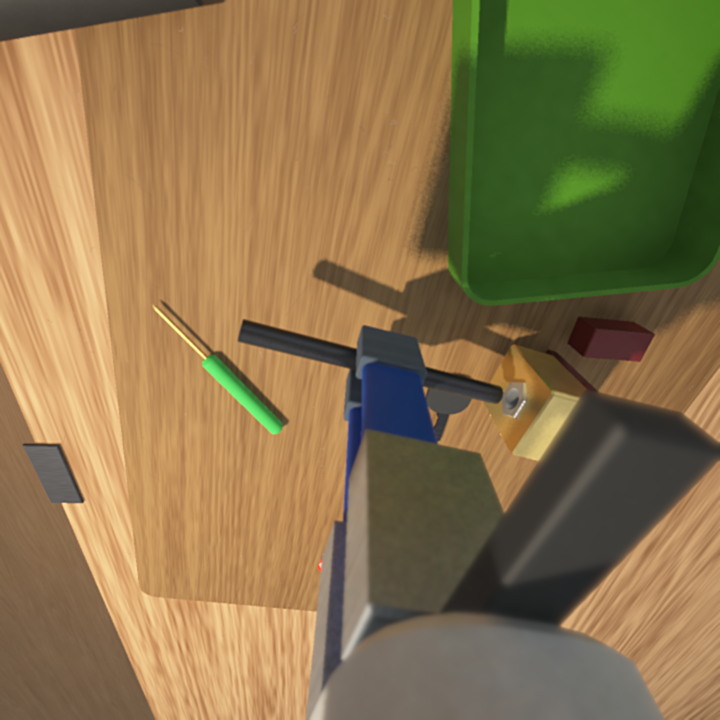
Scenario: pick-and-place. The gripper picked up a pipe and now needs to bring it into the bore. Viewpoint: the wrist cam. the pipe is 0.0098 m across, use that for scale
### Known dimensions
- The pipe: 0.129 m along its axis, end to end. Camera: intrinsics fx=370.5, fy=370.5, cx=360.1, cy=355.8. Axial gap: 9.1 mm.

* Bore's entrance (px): (512, 398)
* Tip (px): (496, 394)
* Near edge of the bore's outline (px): (518, 400)
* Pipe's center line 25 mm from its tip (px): (455, 384)
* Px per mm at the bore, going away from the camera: 1.1
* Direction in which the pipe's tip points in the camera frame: [0.93, 0.24, 0.30]
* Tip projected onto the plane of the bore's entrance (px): (512, 398)
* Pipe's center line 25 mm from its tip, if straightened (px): (452, 382)
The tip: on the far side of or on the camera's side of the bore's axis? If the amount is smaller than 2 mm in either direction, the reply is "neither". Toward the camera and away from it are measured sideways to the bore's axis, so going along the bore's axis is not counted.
neither
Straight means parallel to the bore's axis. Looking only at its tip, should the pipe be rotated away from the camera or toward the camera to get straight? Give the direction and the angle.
Toward the camera, 8°
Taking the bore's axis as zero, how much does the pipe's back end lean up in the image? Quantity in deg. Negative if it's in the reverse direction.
-1
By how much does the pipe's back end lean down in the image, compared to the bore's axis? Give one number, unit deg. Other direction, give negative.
1
